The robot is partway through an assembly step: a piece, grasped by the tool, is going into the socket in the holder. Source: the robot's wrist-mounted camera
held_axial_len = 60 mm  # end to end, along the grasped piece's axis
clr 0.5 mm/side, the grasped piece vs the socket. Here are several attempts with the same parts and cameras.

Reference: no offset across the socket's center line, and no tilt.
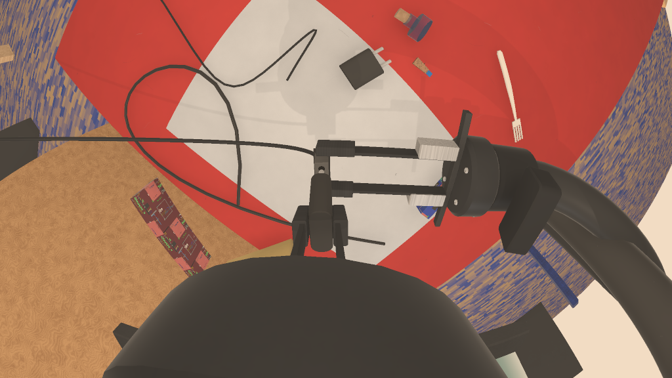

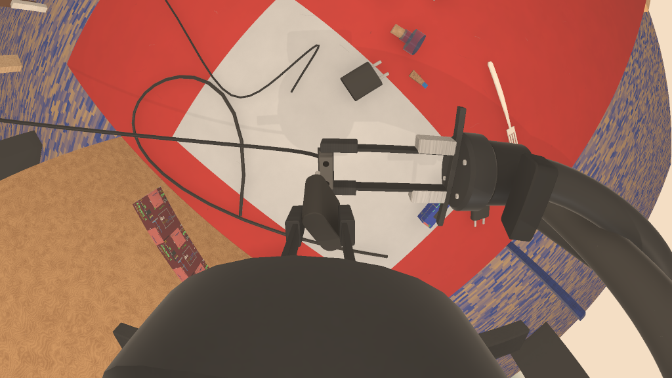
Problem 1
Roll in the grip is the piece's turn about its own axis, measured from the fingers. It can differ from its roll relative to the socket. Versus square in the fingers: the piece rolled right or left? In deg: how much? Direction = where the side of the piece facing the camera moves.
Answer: Left, 27°
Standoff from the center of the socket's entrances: 11.8 mm

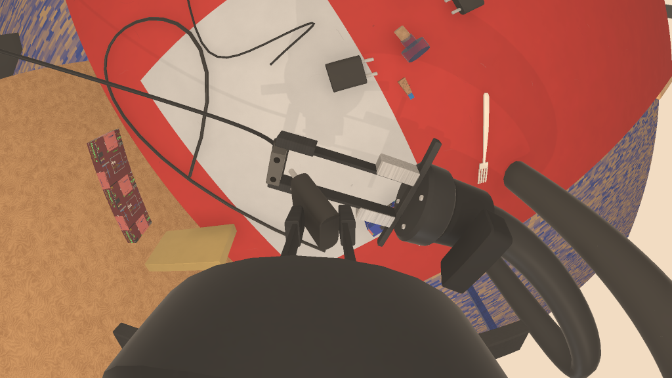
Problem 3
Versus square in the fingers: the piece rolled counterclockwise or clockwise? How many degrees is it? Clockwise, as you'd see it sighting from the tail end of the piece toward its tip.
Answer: Clockwise, 3°
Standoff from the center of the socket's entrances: 6.8 mm

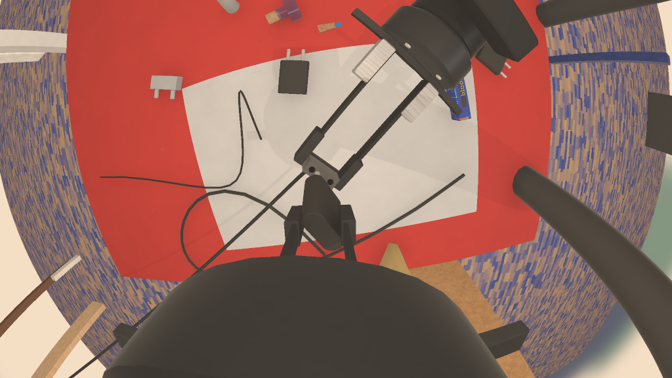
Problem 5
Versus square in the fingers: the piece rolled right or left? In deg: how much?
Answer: Left, 30°
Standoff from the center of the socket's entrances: 1.6 mm

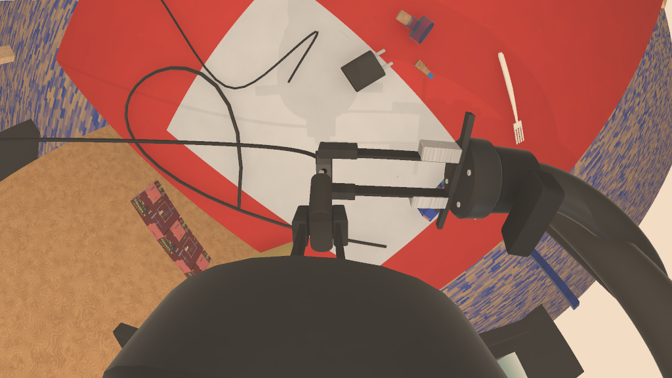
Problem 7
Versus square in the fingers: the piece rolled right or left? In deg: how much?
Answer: 0°
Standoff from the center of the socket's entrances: 1.8 mm

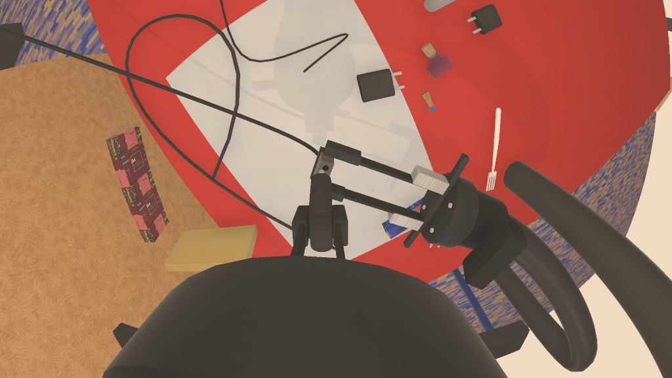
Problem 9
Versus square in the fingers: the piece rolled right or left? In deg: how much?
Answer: 0°
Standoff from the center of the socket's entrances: 10.2 mm

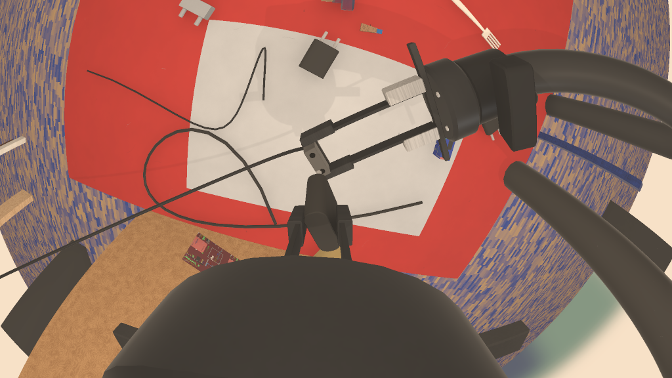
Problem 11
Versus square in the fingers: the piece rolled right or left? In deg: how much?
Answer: Left, 18°
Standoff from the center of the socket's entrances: 27.4 mm

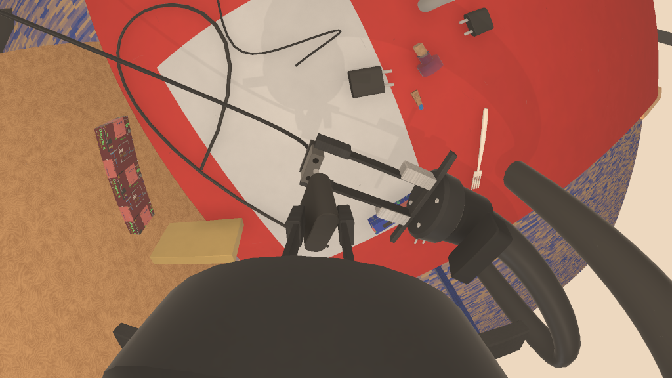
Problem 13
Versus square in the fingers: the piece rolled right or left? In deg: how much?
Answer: Right, 21°
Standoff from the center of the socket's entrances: 15.8 mm
